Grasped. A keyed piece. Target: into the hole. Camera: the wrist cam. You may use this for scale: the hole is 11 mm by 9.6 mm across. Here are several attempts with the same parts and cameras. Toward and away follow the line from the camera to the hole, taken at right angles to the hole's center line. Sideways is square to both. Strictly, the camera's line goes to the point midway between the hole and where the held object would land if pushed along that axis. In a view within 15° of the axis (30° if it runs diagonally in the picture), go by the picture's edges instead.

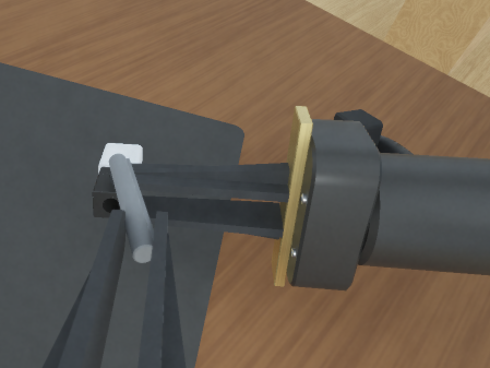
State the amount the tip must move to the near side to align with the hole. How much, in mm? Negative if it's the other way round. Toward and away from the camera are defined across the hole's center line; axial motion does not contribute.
-31.5

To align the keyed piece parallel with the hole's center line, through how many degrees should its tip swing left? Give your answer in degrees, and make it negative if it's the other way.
-16.0

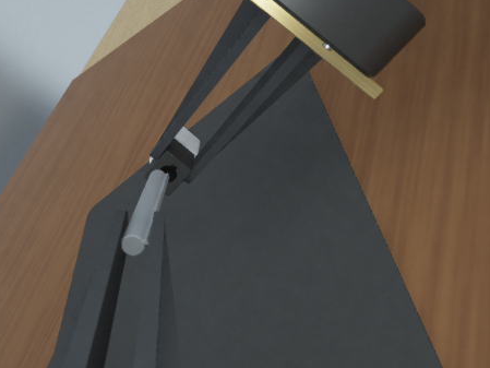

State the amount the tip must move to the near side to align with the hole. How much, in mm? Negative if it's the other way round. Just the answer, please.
-1.5

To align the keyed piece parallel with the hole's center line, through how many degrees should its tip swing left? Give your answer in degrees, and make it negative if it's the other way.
-0.5

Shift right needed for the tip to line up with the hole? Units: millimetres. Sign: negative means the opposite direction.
+3.9

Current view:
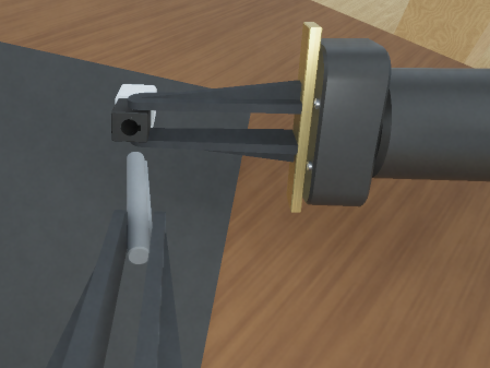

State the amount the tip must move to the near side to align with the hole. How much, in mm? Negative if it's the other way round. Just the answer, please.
+2.0

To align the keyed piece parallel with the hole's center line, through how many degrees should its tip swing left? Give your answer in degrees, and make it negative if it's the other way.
-8.4

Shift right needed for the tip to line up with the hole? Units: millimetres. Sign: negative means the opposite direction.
-7.2

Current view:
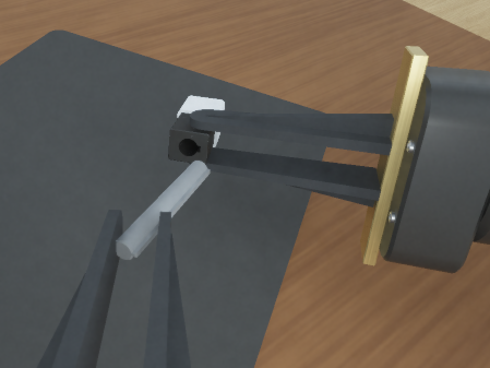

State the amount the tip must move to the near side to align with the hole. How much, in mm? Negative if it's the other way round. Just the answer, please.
+1.8

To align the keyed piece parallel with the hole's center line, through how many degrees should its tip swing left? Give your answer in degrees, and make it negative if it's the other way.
+12.5

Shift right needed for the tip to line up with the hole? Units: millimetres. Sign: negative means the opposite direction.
-9.1

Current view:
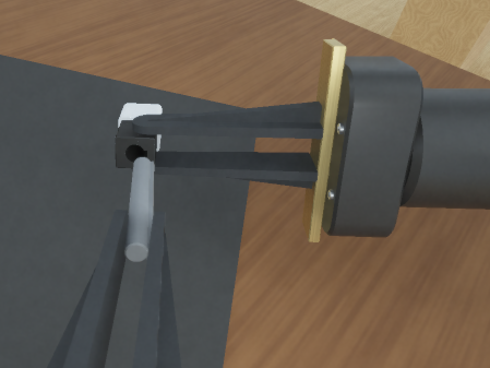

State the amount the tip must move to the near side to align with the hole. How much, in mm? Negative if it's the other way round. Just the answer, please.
+1.5

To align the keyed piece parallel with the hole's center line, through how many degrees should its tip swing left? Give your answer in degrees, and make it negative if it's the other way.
-3.0

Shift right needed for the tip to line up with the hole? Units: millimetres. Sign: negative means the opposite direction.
-4.6

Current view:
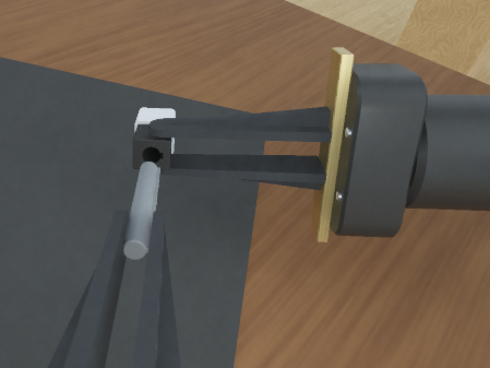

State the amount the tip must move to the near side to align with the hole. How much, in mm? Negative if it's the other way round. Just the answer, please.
0.0

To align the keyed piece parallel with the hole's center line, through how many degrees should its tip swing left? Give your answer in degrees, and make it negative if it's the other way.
0.0

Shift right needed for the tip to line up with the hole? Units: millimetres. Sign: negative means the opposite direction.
0.0

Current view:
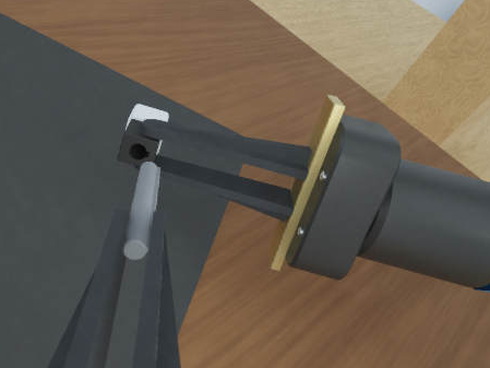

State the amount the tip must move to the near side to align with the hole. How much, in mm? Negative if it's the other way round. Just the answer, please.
-4.2

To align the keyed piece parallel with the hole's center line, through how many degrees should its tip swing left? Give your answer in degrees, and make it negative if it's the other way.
-2.4

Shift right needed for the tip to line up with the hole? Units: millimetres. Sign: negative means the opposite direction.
-8.1

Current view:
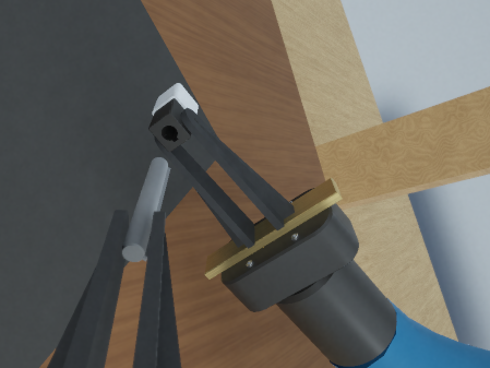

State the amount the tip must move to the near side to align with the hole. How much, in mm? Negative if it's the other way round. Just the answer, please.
-3.6

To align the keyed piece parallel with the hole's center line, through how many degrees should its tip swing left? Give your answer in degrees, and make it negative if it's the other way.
+0.5
